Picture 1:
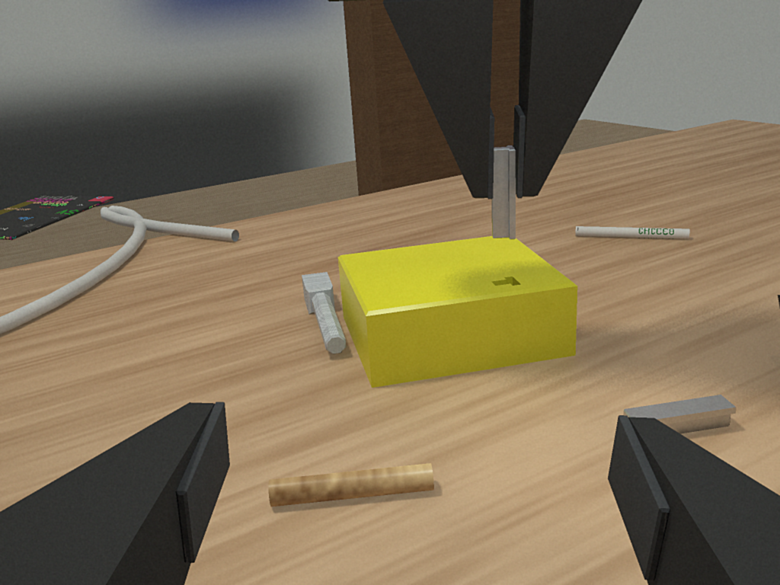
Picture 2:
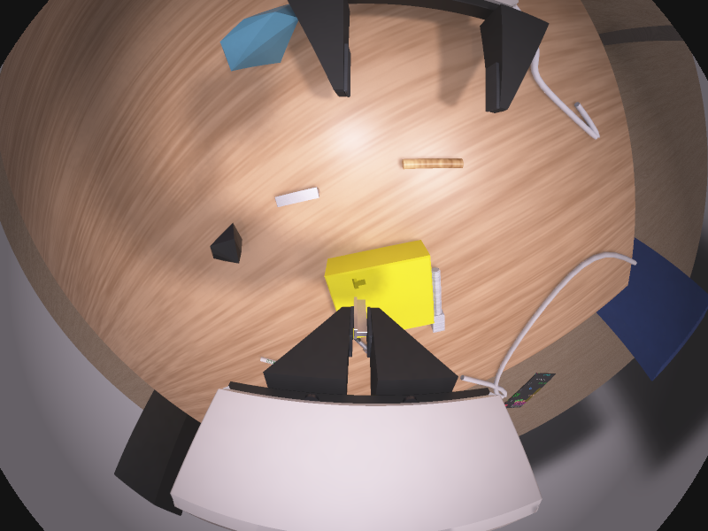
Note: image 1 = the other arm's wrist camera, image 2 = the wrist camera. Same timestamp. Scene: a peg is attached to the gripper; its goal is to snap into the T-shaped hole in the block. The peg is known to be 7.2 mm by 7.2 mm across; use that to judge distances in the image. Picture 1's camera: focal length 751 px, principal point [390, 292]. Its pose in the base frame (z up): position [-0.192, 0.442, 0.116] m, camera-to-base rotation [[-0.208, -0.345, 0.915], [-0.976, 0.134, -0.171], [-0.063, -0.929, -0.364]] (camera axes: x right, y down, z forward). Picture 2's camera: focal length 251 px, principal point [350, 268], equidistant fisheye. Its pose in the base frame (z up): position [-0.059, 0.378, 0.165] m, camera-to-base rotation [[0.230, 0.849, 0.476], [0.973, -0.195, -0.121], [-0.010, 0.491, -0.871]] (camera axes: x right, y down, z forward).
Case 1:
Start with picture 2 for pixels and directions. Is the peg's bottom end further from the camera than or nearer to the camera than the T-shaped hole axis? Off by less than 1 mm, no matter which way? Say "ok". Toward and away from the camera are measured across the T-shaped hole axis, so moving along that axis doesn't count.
Further

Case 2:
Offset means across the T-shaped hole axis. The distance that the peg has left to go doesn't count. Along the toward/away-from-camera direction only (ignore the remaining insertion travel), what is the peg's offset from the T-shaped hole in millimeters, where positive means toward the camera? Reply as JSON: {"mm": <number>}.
{"mm": -4}

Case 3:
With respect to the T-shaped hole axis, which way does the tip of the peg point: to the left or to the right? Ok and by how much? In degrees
0 degrees

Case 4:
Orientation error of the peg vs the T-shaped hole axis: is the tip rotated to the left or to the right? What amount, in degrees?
0 degrees

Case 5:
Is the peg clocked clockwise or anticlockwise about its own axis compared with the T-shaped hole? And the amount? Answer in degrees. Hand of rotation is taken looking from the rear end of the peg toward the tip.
Clockwise, 14 degrees
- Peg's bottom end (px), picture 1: [503, 236]
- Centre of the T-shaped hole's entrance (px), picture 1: [505, 282]
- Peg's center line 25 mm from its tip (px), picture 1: [502, 161]
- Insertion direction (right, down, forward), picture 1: [0.06, 0.93, 0.36]
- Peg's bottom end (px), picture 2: [359, 301]
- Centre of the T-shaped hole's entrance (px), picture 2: [359, 282]
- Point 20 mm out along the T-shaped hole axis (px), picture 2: [359, 301]
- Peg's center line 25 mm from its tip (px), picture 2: [360, 328]
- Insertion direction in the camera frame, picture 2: [0.01, -0.49, 0.87]
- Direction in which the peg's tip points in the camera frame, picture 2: [0.01, -0.49, 0.87]
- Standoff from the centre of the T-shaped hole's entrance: 14 mm
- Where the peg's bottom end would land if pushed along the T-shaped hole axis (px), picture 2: [359, 288]
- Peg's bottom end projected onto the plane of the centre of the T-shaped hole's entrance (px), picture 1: [503, 277]
